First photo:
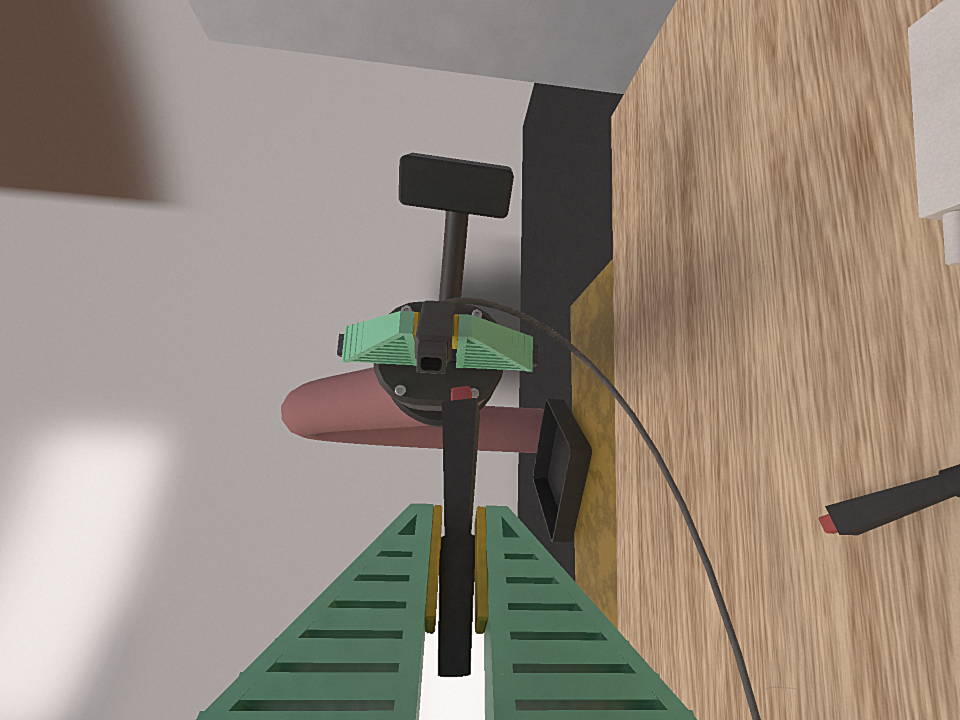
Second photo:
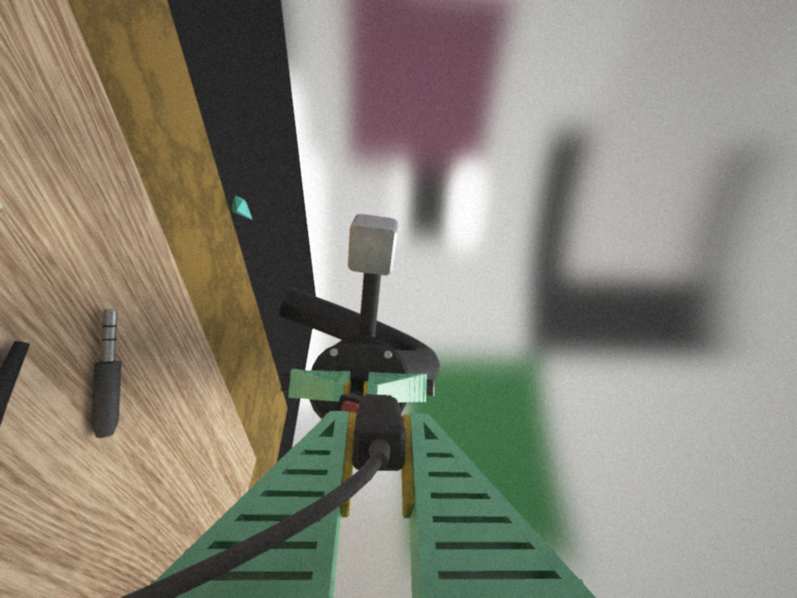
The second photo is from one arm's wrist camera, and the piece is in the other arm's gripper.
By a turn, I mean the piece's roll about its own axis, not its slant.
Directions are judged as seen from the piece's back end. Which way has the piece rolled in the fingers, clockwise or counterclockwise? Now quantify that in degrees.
13° counterclockwise
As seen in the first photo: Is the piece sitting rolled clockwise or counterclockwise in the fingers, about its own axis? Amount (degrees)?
13° counterclockwise
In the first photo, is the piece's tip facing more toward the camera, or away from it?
away
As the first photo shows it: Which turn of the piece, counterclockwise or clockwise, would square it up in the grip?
clockwise
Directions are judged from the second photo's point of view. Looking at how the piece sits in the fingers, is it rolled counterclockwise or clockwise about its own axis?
clockwise
